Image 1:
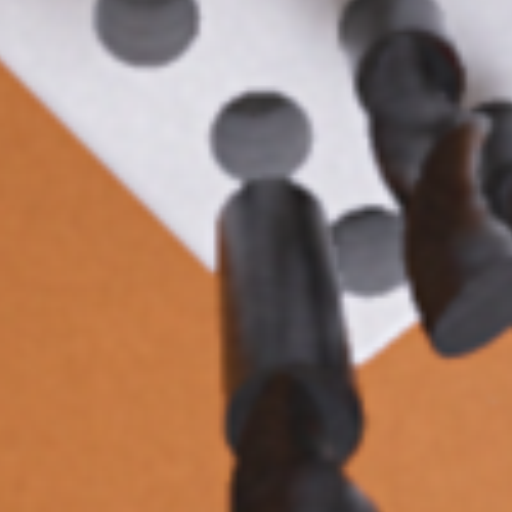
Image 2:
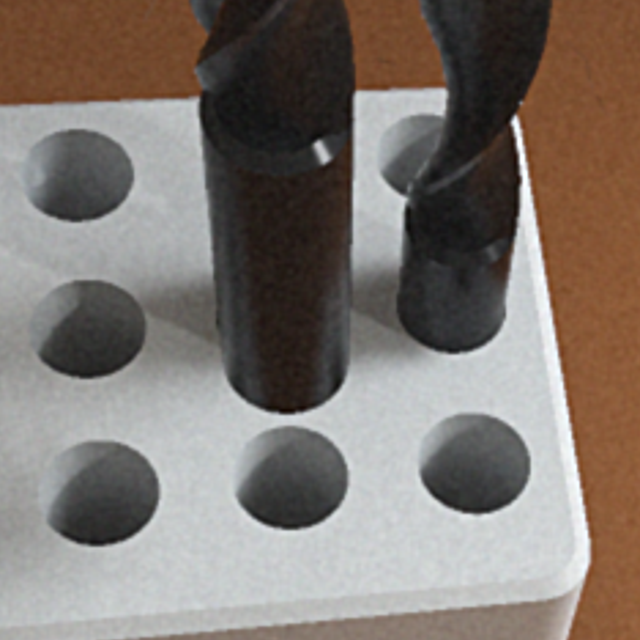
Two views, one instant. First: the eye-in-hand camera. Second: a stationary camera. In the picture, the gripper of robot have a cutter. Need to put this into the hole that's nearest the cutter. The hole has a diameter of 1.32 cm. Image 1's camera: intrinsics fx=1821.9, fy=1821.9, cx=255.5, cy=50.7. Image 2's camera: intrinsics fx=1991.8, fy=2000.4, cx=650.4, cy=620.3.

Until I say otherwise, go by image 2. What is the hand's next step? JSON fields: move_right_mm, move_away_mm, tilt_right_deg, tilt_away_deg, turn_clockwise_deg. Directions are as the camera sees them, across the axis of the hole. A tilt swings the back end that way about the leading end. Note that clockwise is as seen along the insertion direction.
{"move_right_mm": 0.1, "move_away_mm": 0.0, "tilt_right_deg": 0, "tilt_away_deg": 0, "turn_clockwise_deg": 0}
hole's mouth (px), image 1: (261, 138)
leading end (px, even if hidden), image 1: (271, 224)
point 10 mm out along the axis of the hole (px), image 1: (265, 169)
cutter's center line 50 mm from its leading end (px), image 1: (299, 472)
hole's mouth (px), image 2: (290, 477)
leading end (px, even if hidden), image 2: (286, 365)
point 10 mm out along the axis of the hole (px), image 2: (289, 436)
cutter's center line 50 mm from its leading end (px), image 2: (275, 51)
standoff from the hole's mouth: 26 mm
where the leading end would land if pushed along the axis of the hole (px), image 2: (289, 477)
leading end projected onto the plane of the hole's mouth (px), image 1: (260, 138)
